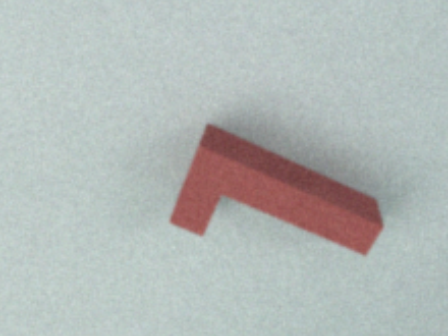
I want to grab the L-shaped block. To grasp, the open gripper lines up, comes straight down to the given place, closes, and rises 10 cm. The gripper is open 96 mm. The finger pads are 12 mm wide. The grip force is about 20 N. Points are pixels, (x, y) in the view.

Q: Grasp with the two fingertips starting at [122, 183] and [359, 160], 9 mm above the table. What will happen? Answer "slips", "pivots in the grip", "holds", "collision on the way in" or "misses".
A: slips
